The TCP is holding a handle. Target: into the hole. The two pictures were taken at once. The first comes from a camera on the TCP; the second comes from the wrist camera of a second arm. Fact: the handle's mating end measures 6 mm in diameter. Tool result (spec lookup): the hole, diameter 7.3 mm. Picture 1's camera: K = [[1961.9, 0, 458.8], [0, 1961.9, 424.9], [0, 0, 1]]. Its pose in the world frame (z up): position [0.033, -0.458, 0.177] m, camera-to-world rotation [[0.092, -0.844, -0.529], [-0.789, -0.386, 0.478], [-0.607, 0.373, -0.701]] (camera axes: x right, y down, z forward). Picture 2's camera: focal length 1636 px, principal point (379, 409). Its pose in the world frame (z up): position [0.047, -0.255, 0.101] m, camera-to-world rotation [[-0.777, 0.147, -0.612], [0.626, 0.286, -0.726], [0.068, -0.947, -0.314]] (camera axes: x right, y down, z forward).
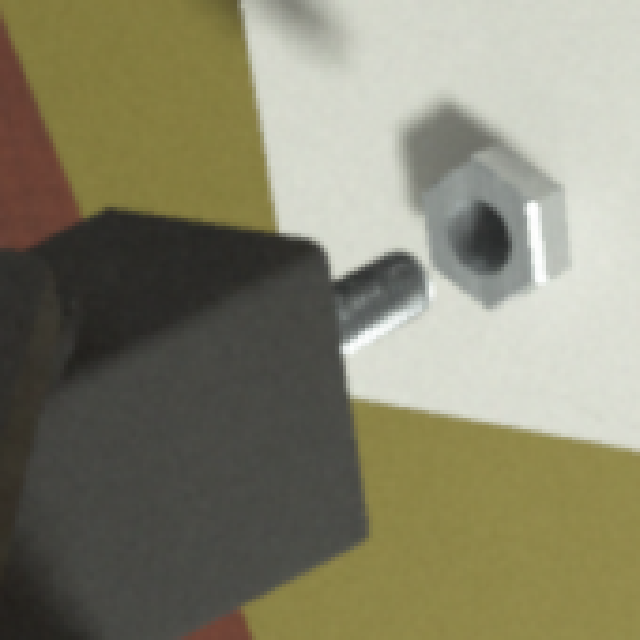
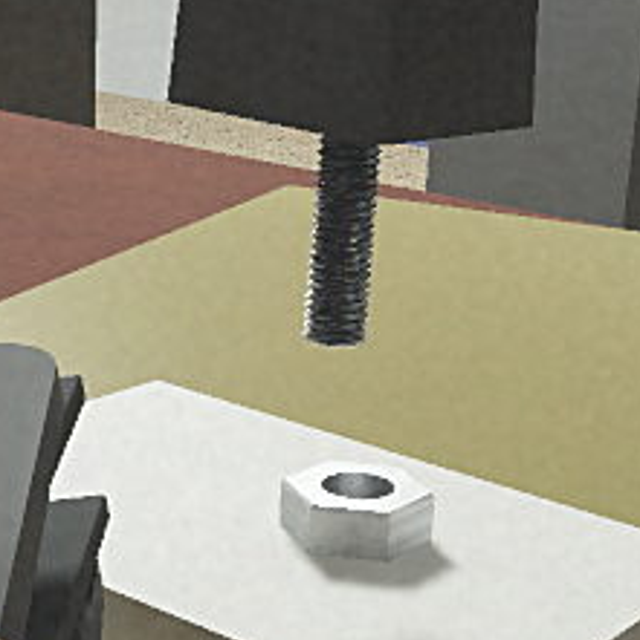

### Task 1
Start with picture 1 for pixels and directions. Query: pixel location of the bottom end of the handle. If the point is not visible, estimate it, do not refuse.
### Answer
(407, 282)
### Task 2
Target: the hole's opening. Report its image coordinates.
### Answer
(478, 237)
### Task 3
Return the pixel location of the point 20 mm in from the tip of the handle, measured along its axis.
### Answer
(243, 367)
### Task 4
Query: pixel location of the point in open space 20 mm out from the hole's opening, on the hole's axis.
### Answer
(334, 310)
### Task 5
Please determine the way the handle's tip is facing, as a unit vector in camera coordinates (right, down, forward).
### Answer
[0.62, -0.38, 0.69]
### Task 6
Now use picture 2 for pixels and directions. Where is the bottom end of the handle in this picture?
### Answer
(334, 339)
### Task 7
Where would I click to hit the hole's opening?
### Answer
(358, 485)
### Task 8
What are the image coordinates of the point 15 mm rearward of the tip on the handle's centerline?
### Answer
(347, 182)
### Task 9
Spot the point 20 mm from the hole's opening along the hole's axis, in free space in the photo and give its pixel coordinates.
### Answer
(372, 284)
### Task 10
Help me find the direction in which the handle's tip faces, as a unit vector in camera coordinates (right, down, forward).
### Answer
[-0.09, 0.95, 0.31]
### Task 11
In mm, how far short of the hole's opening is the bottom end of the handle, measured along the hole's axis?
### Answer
14.1 mm
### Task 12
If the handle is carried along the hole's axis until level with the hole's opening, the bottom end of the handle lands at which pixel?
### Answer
(325, 478)
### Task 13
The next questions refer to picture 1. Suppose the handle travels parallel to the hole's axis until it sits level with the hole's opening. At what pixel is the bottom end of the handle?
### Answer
(506, 231)
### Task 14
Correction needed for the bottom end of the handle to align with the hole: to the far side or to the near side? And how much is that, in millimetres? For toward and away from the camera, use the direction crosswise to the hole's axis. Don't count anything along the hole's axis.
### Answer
far side, 3.3 mm
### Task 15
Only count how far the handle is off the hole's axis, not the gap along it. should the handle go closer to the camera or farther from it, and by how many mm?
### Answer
farther from the camera, 3.3 mm
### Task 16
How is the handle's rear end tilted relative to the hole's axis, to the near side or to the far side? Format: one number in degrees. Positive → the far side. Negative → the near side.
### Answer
1
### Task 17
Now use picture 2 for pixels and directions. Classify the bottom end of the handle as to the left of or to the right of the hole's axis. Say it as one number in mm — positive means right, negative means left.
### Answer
-3.2
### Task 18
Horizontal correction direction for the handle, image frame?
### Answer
right
